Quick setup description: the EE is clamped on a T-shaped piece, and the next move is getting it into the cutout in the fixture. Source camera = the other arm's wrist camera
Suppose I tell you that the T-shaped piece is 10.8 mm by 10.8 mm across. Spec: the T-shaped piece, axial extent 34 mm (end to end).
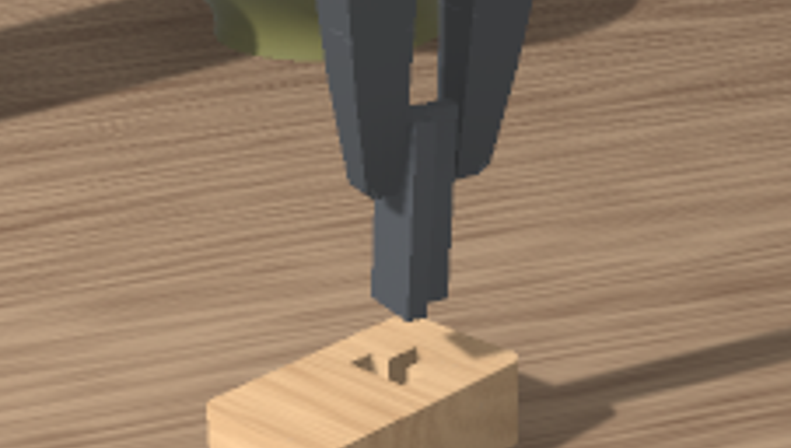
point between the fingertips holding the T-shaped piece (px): (419,183)
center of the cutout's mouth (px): (401,362)
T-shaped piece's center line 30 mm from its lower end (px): (423,133)
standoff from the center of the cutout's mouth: 10.0 mm
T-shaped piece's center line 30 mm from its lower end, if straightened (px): (412,130)
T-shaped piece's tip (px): (416,302)
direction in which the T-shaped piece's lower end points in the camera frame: [-0.02, 0.88, 0.47]
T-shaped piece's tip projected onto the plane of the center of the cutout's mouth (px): (417,356)
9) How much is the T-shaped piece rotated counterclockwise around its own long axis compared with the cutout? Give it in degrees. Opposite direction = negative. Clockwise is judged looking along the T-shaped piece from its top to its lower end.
-12
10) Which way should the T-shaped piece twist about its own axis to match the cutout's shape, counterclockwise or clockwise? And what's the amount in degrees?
counterclockwise, 12°
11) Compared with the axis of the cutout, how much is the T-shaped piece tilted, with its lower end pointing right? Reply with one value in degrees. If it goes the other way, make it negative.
-3
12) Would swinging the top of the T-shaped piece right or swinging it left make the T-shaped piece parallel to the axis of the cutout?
left
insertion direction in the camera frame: [0.04, 0.90, 0.43]
